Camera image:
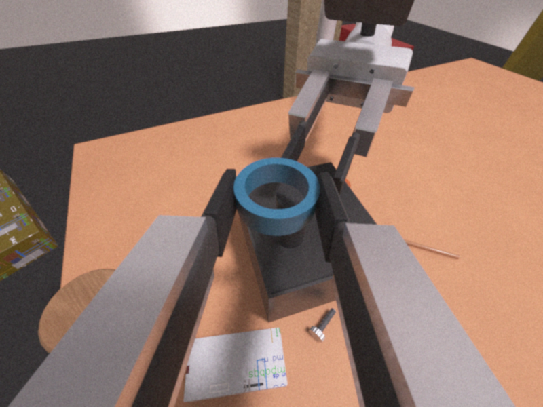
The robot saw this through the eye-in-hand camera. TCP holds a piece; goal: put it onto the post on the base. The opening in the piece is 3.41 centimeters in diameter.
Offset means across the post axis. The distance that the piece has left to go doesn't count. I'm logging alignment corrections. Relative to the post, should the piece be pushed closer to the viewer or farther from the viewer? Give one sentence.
It should be pushed farther from the viewer.

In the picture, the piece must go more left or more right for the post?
More right

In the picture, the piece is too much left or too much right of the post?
Too much left

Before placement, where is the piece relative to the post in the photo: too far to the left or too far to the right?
It's too far to the left.
